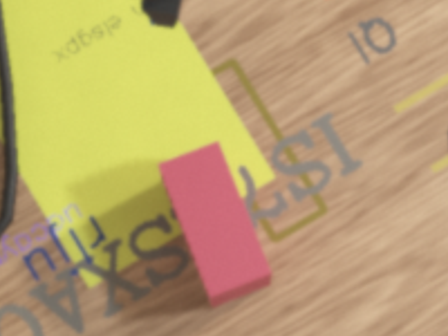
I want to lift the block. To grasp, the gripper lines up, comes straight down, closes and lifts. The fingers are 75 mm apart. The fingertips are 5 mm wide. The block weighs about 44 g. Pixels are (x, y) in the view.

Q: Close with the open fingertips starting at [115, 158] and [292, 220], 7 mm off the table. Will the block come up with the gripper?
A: Yes
